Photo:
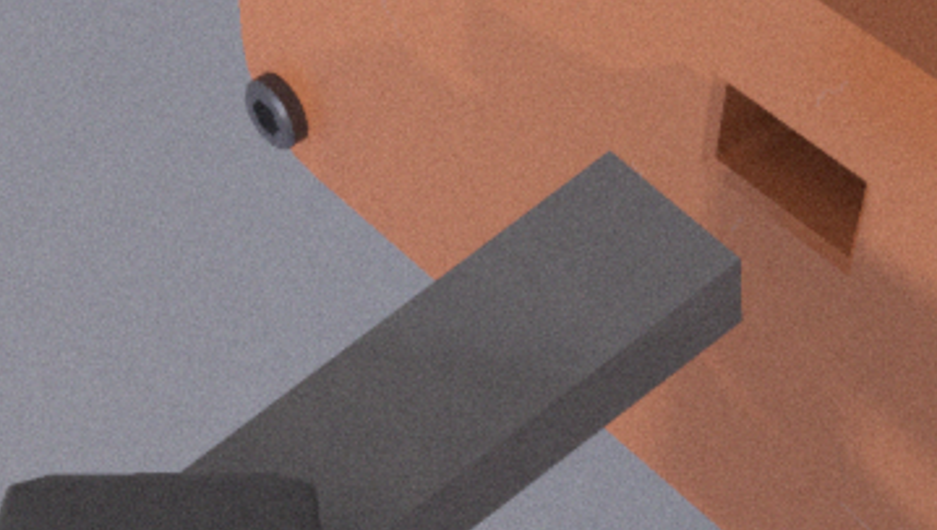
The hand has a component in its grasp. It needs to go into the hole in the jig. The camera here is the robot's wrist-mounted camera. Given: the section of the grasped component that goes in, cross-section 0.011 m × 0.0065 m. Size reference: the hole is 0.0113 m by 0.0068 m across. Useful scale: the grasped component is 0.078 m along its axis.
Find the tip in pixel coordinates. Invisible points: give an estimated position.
(675, 235)
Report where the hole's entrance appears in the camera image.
(780, 173)
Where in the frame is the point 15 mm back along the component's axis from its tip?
(478, 385)
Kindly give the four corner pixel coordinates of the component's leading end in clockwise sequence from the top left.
(609, 149), (740, 258), (742, 321), (616, 214)
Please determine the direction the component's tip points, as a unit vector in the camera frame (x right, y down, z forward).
[0.80, -0.59, 0.12]
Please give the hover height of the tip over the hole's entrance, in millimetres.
9.4
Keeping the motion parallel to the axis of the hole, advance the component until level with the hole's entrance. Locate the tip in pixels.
(791, 158)
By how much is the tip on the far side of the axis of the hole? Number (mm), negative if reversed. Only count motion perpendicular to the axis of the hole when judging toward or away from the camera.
-1.8
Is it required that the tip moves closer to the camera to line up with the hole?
No
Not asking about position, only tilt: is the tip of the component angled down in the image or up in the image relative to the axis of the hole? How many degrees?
3° up
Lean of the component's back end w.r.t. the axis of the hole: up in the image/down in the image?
Down
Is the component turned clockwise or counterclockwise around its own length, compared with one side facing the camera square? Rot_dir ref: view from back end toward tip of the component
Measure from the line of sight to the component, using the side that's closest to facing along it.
Counterclockwise
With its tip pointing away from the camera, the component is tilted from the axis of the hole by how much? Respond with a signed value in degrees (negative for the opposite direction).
-10
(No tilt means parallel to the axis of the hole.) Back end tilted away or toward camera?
away
